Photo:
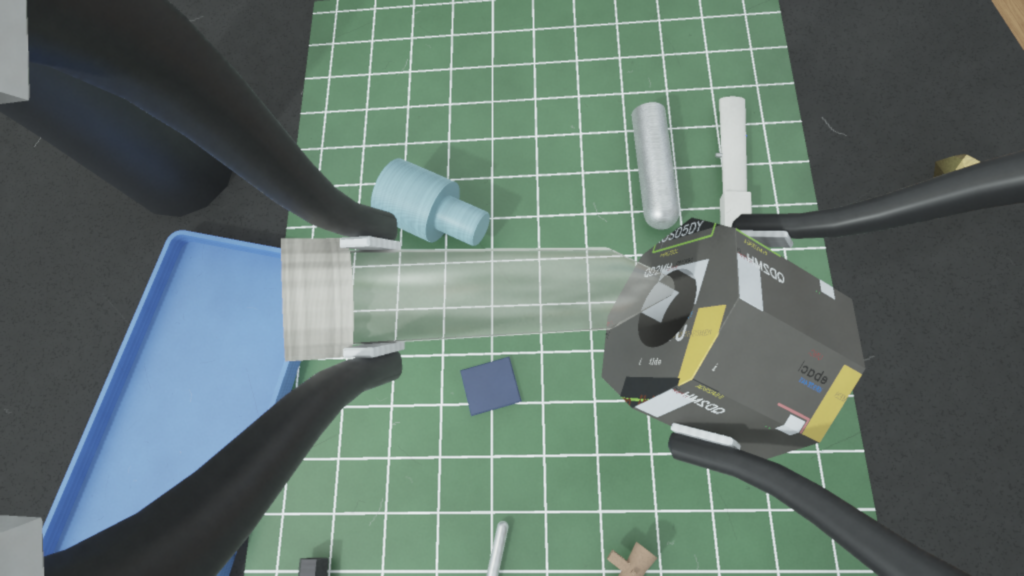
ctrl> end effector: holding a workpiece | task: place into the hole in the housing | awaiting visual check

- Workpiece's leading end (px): [668, 286]
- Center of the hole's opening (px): [666, 307]
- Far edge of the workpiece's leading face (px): [663, 284]
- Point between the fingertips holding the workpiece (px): [390, 296]
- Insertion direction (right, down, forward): [0.85, 0.42, 0.31]
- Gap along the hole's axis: 7.2 mm
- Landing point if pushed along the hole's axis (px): [690, 298]
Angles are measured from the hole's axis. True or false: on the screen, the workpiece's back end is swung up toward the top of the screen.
False
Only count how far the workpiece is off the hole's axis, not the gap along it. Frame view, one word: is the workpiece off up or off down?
up
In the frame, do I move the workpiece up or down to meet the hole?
down
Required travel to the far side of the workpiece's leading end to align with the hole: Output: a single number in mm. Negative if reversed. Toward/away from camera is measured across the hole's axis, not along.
7.9
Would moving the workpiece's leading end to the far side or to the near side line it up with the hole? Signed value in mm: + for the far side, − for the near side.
7.9
